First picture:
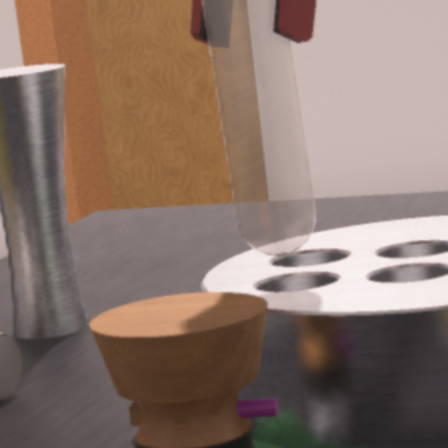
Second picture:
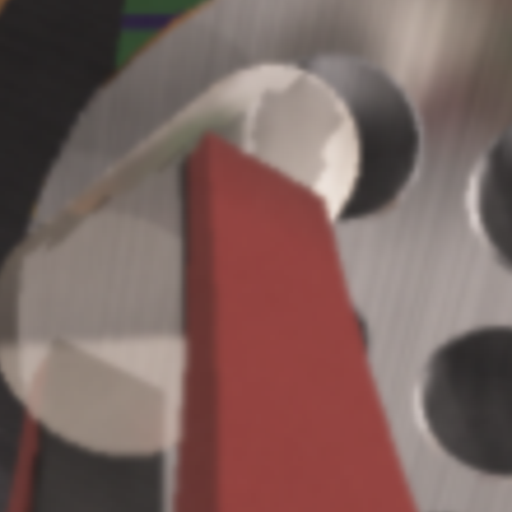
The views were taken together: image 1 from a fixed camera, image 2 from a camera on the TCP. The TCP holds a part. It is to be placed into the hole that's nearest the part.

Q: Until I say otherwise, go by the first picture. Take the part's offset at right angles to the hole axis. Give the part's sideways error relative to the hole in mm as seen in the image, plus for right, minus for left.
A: -4 mm
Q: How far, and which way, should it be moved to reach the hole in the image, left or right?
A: 4 mm right
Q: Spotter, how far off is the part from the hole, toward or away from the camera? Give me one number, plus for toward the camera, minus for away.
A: +5 mm
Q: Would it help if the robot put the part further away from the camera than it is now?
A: Yes
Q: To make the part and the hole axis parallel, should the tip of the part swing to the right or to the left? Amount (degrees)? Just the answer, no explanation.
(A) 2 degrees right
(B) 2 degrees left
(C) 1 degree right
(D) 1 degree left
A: B
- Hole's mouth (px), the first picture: (296, 281)
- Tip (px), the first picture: (282, 254)
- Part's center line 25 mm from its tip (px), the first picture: (270, 180)
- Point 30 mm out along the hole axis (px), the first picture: (287, 193)
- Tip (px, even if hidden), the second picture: (287, 134)
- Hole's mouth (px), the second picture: (332, 142)
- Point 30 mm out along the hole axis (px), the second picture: (291, 198)
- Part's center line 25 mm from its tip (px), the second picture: (251, 174)
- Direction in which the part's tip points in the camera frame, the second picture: [0.29, -0.33, 0.90]
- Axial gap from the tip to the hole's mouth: 11 mm
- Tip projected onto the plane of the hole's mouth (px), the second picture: (302, 116)
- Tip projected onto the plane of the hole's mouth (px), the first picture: (285, 286)
